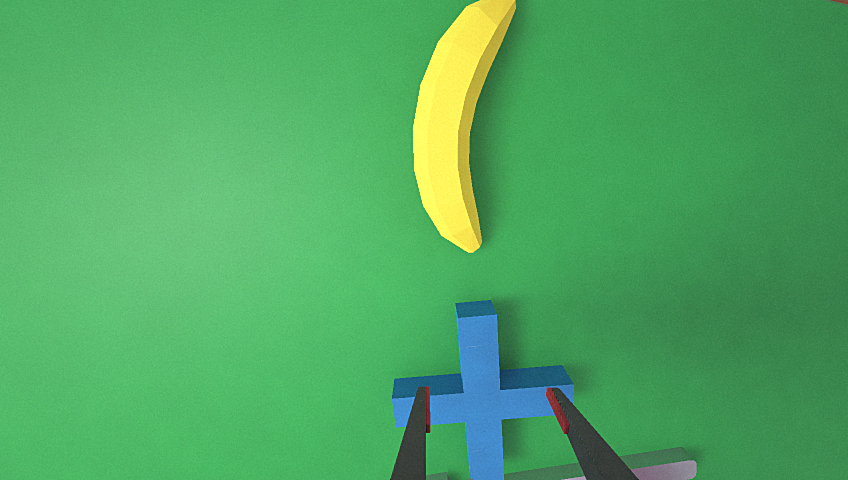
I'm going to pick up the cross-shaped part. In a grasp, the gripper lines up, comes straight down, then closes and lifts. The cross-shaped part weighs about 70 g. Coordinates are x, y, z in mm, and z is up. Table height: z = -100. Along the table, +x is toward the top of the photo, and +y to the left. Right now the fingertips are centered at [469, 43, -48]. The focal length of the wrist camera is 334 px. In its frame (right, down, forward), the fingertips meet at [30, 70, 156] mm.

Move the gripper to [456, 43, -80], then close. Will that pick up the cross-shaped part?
No

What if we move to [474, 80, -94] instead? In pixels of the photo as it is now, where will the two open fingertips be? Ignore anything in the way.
[366, 328] and [457, 329]

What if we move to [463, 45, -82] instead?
[425, 356] and [520, 357]
